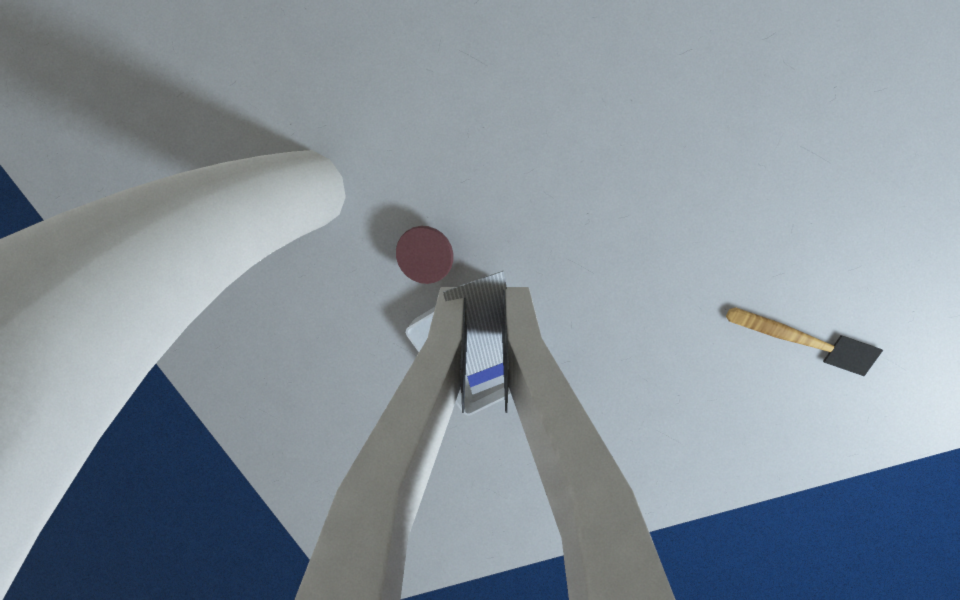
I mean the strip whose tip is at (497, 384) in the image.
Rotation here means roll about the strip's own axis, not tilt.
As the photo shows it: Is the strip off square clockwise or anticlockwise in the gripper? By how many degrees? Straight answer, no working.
Anticlockwise, 19°
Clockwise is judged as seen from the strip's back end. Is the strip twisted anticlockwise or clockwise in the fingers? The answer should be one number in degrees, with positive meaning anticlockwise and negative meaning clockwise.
+19
